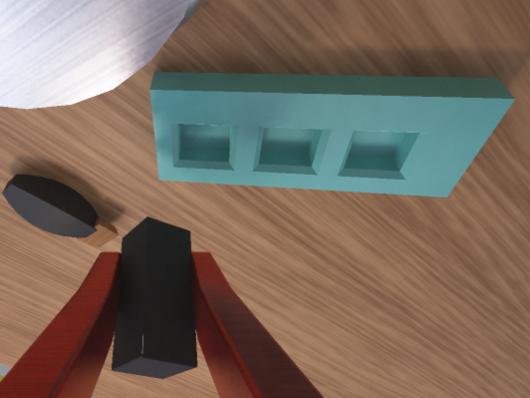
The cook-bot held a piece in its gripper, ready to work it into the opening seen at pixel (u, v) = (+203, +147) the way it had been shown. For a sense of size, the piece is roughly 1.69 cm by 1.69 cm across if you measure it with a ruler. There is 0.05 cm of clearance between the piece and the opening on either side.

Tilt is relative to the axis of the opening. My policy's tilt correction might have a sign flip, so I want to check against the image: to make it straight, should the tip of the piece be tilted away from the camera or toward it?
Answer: The tip should be tilted away from the camera.

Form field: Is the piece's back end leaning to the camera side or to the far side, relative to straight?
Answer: The back end leans 3° to the far side.

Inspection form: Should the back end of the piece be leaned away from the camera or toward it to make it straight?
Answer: The back end should be leaned 3° toward the camera.

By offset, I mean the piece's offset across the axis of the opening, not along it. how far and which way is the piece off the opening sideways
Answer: 13.1 mm left

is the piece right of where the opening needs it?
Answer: no

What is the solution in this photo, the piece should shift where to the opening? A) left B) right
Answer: B

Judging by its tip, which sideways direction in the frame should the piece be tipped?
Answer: Right

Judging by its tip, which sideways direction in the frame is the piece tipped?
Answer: Left

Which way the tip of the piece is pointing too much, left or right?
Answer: It points too much to the left.

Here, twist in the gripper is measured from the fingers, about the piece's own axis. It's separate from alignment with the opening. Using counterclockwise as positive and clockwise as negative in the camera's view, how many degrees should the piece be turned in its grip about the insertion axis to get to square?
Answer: +32°

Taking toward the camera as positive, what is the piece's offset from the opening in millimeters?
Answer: -22.2 mm
